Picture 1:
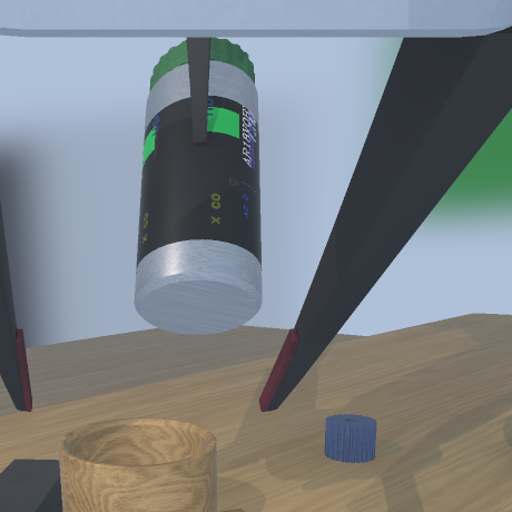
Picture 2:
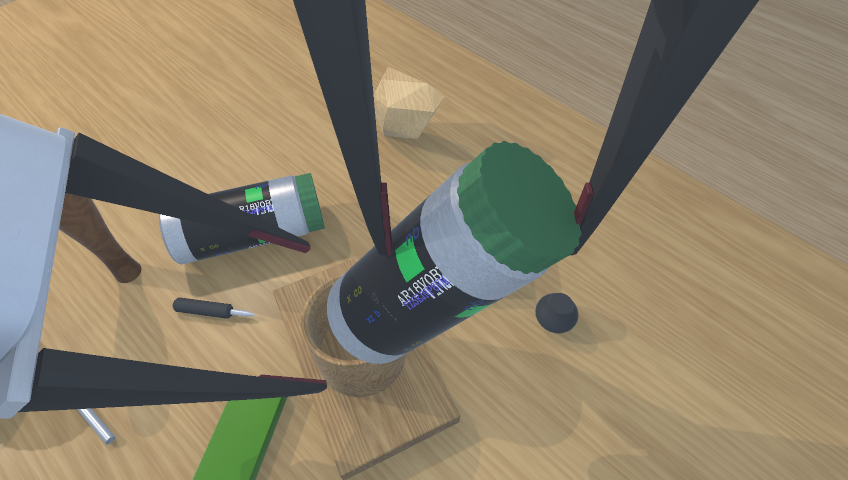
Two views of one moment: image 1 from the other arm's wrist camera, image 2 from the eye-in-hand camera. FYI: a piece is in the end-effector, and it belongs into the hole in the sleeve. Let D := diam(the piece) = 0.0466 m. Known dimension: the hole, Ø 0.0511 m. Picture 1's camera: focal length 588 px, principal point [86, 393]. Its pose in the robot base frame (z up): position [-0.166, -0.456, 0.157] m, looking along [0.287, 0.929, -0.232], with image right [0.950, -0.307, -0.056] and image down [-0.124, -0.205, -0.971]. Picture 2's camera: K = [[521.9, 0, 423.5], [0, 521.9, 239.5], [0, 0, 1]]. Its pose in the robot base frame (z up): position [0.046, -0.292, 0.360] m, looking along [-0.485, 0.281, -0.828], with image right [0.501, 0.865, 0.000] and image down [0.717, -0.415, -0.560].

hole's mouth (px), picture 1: [136, 439]
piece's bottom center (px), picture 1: [196, 310]
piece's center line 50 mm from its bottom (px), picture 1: [199, 197]
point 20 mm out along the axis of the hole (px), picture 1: [134, 386]
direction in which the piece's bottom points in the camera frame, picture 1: [-0.08, 0.94, -0.33]
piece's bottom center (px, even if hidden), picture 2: [370, 316]
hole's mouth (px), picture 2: [352, 316]
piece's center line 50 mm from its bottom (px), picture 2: [429, 273]
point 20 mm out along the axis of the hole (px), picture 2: [348, 299]
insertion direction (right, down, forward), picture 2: [0.00, 0.56, 0.83]
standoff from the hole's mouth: 45 mm
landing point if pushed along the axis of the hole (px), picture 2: [377, 353]
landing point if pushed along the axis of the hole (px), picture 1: [198, 427]

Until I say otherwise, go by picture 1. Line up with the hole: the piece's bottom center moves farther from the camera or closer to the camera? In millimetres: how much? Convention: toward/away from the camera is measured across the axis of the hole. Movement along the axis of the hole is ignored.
closer, 13 mm

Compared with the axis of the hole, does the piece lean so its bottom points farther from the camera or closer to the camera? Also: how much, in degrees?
closer, 34°

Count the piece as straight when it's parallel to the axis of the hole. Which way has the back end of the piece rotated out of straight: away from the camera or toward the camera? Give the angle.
Away from the camera, 34°

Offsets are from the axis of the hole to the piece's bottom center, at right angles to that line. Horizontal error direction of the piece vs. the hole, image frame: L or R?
R

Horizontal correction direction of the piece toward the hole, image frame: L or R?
L

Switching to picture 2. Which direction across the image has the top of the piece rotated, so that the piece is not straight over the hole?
Right
